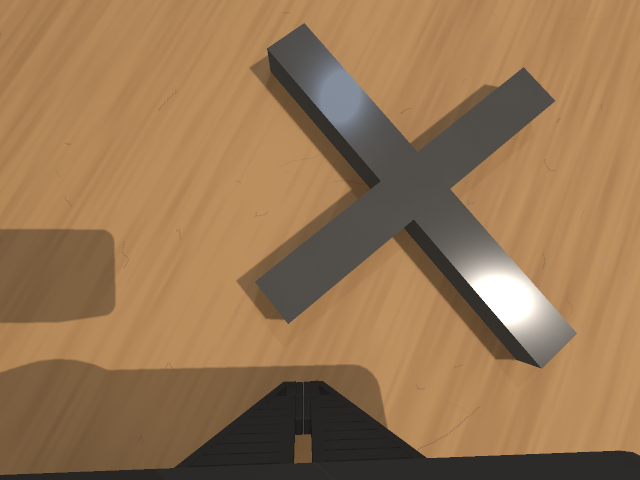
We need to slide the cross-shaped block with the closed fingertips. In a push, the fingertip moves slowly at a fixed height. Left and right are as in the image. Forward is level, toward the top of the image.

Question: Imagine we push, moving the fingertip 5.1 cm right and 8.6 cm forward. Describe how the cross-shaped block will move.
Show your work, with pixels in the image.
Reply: The push goes from (303, 388) to (425, 170).
In the image, it goes mostly up.
The center of mass is at (409, 190).
The push's line passes through the center of mass.
Pushing up, through the center of mass, slides it with almost no turn.
Answer: It slides along with almost no turn.

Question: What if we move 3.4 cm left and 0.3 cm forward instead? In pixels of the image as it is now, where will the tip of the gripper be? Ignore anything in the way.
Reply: (211, 381)

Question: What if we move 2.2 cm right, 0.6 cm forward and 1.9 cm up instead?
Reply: (371, 385)

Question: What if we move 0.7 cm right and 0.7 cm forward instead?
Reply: (322, 368)

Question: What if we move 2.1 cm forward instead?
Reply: (303, 331)
